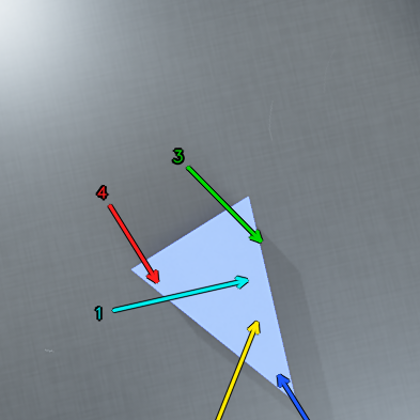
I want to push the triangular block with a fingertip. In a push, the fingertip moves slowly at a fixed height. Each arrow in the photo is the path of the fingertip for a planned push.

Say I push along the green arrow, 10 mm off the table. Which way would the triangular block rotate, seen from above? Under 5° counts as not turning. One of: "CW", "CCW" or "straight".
CW
